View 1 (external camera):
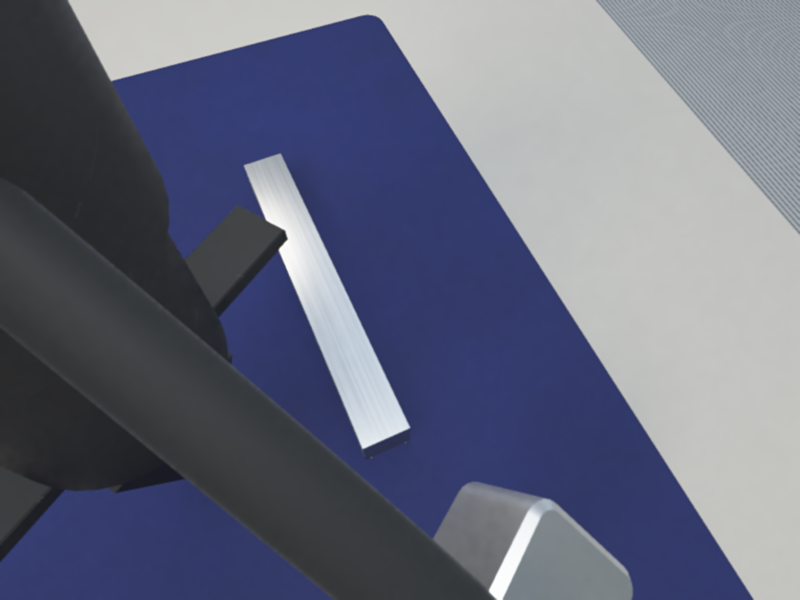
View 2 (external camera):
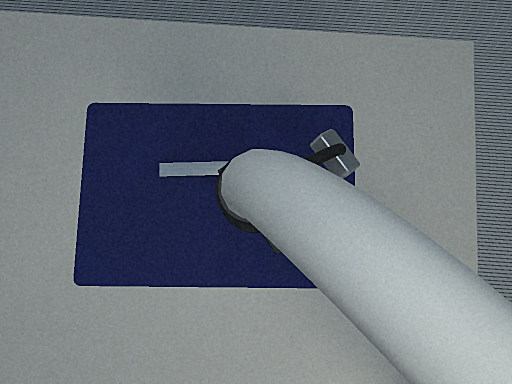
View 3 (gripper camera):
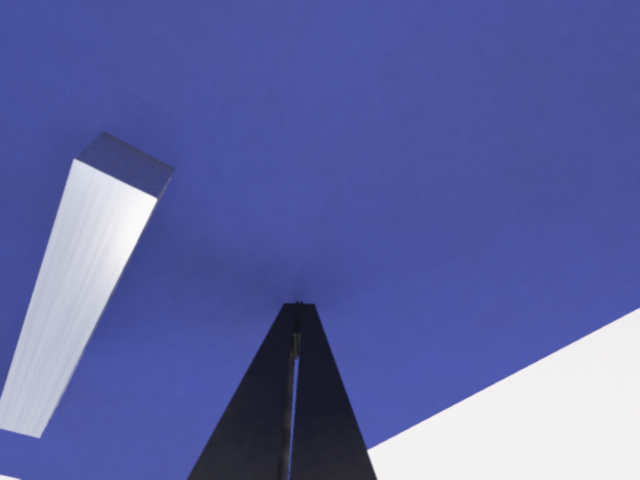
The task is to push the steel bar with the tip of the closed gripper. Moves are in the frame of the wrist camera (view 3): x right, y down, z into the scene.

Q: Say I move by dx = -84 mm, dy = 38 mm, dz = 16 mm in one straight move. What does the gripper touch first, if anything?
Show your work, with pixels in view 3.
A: Path of the gripper's tip: (299, 314) to (87, 402)
Height above the table: 5 mm to 18 mm
Nothing is in the way.
Answer: Nothing
